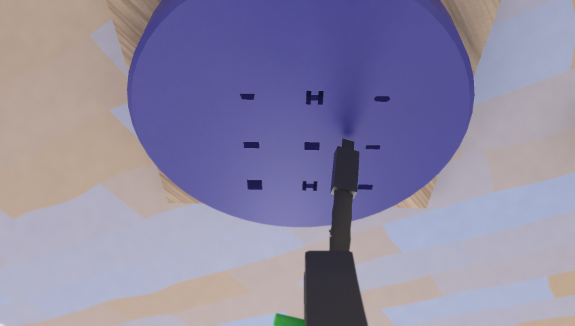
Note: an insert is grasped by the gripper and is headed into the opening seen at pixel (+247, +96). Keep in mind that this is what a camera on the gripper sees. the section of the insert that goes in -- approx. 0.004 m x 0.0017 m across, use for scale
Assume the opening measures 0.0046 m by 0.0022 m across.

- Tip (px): (347, 141)
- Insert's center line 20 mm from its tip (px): (343, 191)
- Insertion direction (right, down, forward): [0.03, -0.72, 0.69]
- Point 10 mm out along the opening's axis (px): (244, 118)
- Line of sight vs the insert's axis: 46°
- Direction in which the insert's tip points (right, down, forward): [0.14, -0.75, 0.65]
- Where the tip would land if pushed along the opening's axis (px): (347, 138)
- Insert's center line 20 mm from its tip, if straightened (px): (352, 189)
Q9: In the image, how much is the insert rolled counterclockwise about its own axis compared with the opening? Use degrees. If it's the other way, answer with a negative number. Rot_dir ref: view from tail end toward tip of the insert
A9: -13
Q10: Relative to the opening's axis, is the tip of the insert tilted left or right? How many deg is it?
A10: 7° right
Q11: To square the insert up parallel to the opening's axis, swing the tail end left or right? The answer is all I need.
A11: Right
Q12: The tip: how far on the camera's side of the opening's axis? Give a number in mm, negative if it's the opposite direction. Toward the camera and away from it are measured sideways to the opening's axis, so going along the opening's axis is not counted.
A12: -16.4
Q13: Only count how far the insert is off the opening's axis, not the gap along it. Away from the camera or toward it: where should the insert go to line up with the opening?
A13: Toward it
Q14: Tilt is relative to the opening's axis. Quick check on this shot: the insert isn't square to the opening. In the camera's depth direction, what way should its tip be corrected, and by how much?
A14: Away from the camera, 2°
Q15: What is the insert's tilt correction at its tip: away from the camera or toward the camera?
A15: The tip needs 2° away from the camera.
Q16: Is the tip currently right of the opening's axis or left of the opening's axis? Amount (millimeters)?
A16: 30.7 mm right
